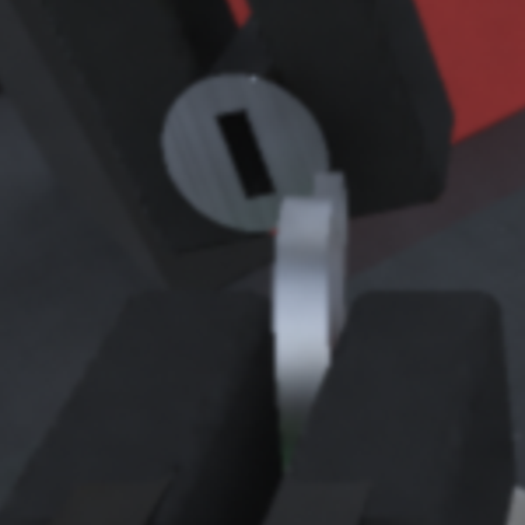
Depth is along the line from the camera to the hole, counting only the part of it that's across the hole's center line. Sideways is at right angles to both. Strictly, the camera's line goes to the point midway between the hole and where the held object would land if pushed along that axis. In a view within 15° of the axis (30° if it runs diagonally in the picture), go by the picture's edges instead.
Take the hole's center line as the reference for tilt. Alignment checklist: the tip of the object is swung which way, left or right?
left
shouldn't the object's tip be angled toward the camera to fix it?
yes
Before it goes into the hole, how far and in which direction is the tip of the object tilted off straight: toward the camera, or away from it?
5.7° away from the camera
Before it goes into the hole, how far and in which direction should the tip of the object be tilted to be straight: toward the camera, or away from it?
5.7° toward the camera
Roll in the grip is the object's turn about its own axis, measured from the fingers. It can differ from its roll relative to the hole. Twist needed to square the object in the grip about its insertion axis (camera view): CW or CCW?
CCW
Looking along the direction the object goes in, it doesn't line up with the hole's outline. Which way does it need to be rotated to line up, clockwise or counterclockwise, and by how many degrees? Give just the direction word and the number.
counterclockwise 15.8
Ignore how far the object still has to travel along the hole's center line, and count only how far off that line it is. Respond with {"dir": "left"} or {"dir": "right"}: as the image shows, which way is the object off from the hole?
{"dir": "right"}
